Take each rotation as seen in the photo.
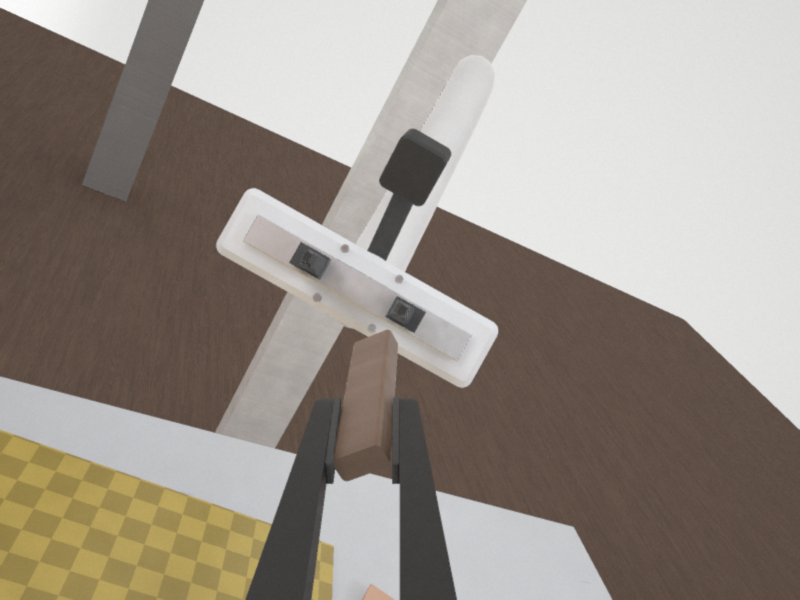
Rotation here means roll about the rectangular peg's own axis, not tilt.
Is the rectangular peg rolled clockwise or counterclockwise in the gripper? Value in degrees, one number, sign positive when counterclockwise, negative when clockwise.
26
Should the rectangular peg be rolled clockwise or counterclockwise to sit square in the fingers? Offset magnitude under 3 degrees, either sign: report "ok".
clockwise
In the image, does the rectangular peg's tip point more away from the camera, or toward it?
away
